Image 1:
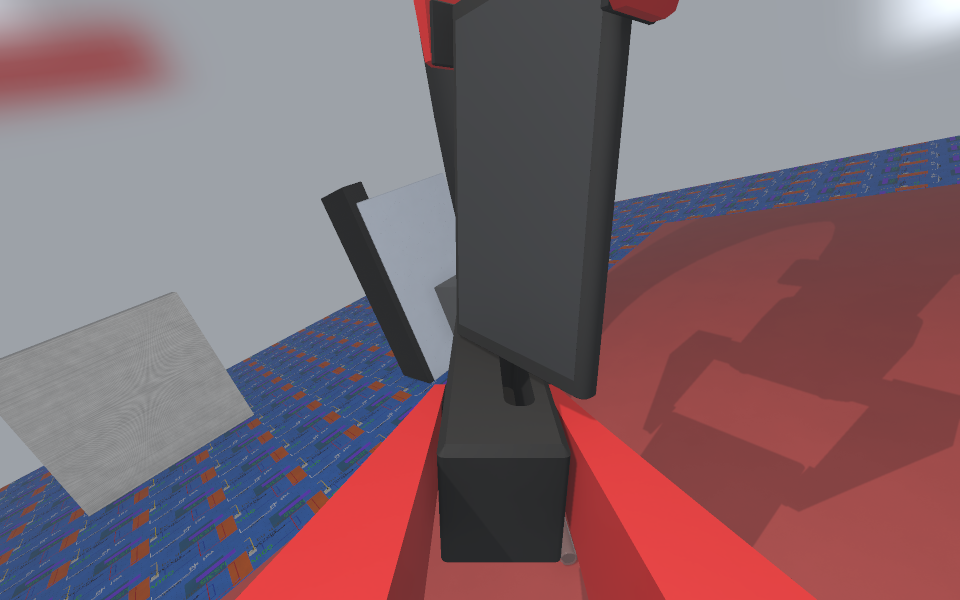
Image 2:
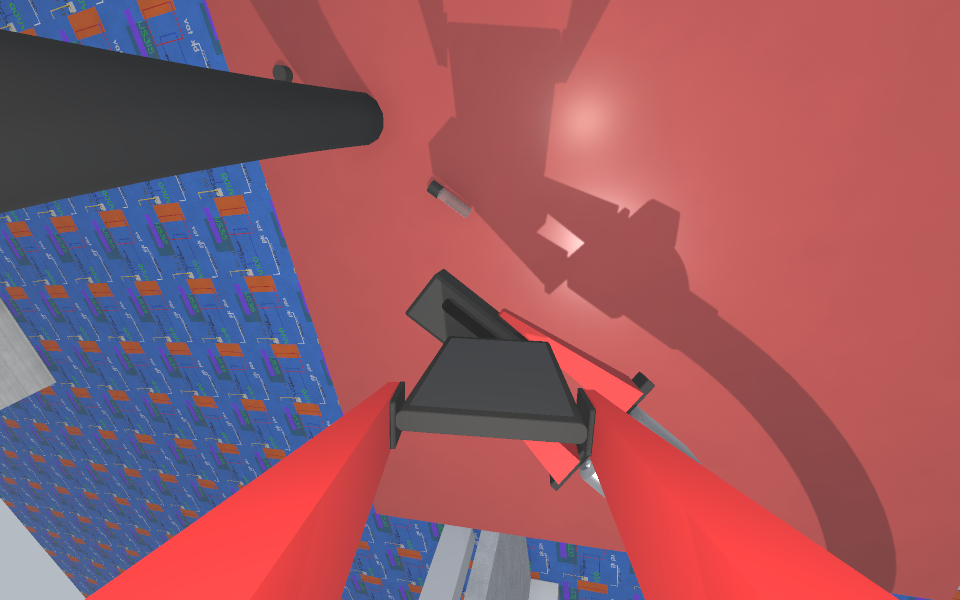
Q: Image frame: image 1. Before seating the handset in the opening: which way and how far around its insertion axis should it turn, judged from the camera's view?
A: clockwise 36.2°
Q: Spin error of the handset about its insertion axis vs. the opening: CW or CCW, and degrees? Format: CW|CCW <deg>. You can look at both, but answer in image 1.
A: CCW 36.2
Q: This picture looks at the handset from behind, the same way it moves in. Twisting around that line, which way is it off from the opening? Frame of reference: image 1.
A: Counterclockwise.
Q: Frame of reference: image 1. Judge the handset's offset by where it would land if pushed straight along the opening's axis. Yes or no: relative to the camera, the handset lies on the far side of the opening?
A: No
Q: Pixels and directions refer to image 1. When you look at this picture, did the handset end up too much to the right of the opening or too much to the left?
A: right
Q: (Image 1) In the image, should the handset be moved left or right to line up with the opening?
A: Left
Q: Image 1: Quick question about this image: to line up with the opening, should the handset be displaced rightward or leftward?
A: It should be displaced leftward.
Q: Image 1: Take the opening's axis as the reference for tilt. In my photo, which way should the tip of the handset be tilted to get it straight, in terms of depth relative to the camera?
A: Away from the camera
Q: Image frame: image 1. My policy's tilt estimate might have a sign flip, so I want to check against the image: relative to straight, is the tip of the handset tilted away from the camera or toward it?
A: The tip is tilted toward the camera.
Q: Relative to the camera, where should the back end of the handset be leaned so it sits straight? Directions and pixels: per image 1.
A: Toward the camera
